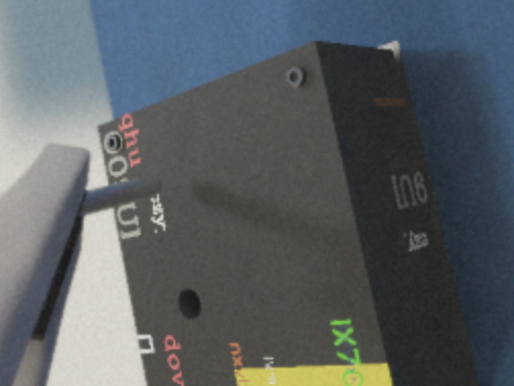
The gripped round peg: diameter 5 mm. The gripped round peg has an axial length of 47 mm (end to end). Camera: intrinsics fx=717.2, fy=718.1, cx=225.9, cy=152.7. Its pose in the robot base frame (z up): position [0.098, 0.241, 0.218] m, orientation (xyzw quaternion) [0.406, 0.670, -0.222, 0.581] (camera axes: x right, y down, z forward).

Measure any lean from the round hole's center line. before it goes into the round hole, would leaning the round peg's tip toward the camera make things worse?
yes

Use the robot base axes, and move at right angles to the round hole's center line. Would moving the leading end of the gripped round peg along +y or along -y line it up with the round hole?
+y

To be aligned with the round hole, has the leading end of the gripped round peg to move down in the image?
yes

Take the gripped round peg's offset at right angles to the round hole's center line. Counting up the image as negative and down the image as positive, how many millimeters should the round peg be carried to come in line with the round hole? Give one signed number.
+27.1 mm

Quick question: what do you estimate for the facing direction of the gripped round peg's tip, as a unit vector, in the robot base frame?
[0.27, -0.41, -0.87]

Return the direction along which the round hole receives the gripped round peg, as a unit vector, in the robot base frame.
[0.41, -0.43, -0.80]

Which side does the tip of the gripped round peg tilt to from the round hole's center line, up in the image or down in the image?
up

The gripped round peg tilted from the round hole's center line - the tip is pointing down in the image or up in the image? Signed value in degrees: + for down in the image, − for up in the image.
-5

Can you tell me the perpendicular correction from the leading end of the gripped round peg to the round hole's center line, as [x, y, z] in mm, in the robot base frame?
[20.6, 17.8, 1.0]
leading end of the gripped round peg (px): x=158, y=184
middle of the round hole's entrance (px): x=189, y=304
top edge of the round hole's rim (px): x=186, y=288
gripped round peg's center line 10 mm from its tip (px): x=122, y=193
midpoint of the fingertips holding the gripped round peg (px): x=62, y=201
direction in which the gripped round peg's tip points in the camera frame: [0.71, -0.17, 0.68]

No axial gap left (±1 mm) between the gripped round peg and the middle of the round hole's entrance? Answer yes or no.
no
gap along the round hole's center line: 3.8 mm
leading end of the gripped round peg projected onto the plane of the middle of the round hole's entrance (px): x=171, y=182
